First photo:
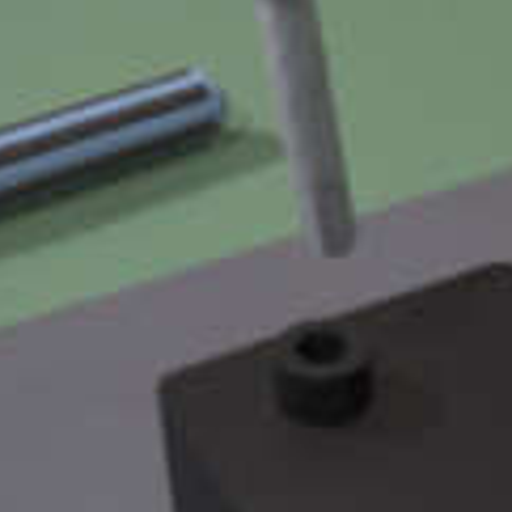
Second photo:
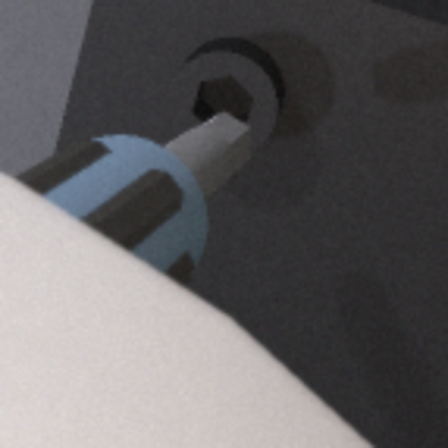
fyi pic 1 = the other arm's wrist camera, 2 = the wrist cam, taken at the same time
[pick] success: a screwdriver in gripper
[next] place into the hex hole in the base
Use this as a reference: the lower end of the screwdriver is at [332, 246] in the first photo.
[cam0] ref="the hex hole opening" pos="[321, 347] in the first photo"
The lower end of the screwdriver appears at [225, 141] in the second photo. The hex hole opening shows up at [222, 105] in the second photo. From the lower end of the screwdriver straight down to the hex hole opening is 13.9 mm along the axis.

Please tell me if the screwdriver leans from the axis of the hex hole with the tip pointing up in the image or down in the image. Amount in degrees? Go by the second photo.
4° down

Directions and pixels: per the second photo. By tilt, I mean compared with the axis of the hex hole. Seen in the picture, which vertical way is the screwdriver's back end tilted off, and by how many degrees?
Up, 4°

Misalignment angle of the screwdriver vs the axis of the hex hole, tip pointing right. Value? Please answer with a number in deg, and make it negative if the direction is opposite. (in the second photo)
6

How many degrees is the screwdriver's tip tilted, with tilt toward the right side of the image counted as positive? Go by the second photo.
6°

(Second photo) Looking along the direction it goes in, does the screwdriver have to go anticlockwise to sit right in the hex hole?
No
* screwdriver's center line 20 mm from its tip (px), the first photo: [303, 94]
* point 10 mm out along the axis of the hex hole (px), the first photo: [318, 279]
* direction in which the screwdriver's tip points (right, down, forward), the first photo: [0.14, 0.82, 0.56]
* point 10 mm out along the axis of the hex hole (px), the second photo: [211, 127]
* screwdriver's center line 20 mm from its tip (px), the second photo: [177, 178]
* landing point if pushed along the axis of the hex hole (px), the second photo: [241, 110]
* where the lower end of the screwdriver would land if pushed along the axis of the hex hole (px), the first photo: [336, 342]
